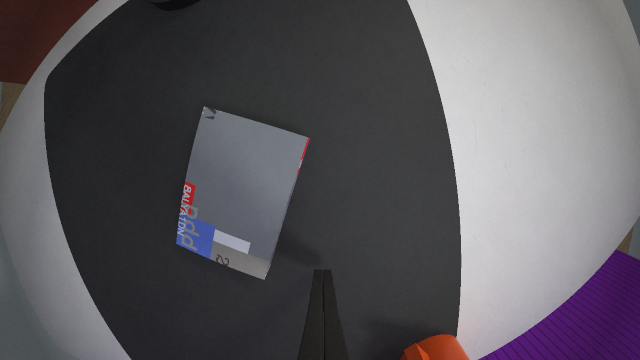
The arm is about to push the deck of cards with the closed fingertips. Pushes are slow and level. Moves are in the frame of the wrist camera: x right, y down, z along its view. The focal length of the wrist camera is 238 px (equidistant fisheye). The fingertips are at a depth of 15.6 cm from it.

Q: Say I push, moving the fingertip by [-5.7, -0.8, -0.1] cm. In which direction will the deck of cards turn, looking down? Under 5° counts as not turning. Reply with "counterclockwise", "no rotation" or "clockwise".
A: clockwise
